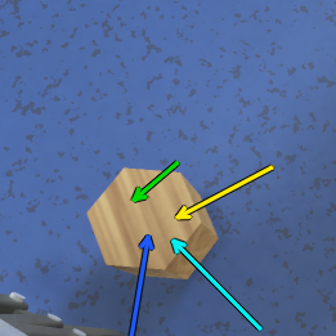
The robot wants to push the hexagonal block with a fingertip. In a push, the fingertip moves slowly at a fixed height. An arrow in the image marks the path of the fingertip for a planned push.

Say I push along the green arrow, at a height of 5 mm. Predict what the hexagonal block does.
It slides, and turns counterclockwise by about 30° (seen from above).
